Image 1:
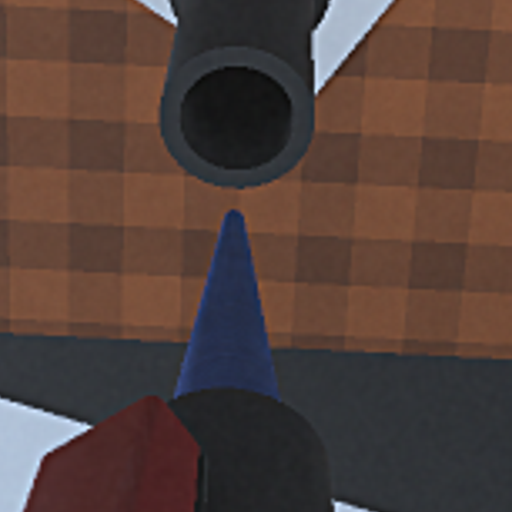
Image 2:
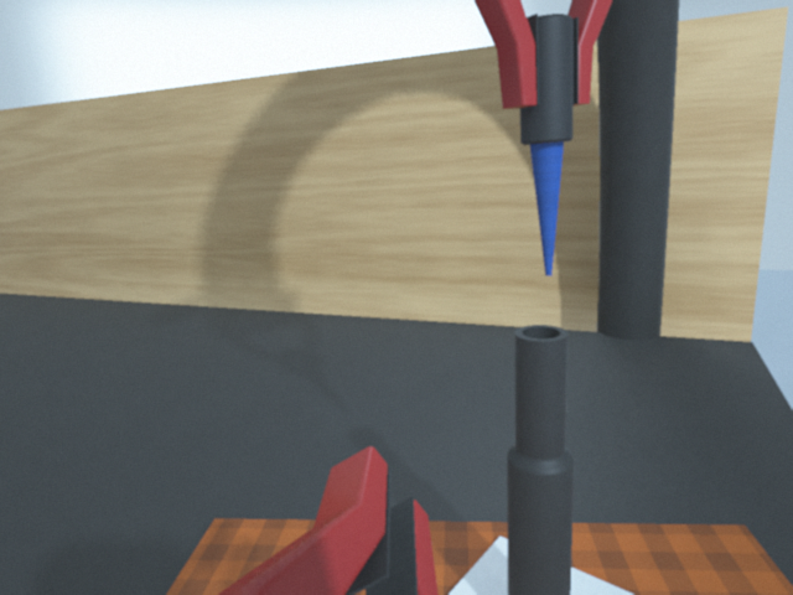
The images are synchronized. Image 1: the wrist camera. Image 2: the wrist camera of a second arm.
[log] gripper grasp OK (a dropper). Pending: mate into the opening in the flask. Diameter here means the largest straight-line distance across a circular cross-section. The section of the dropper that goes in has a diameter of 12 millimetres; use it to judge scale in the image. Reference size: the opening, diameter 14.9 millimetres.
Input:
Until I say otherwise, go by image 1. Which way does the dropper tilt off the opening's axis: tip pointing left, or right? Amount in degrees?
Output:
left, 1°

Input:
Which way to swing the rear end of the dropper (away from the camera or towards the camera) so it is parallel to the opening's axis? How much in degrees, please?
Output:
away, 1°

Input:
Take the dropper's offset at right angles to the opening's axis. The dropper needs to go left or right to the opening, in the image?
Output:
Left

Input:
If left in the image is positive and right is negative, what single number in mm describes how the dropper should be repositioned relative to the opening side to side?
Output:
+1 mm

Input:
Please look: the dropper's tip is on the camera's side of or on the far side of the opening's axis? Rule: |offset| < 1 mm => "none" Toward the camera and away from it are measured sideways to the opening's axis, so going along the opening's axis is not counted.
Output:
far side

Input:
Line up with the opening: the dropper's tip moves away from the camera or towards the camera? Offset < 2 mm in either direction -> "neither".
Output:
towards
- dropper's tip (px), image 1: (233, 219)
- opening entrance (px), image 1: (236, 118)
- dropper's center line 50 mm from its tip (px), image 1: (224, 482)
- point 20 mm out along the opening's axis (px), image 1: (230, 188)
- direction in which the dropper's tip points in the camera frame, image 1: [0.00, -0.33, 0.94]
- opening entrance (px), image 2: (541, 332)
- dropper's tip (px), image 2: (548, 275)
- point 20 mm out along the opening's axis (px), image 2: (541, 282)
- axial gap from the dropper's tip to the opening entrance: 23 mm
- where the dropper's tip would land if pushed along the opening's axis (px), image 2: (547, 332)
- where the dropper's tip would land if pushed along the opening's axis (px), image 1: (240, 137)
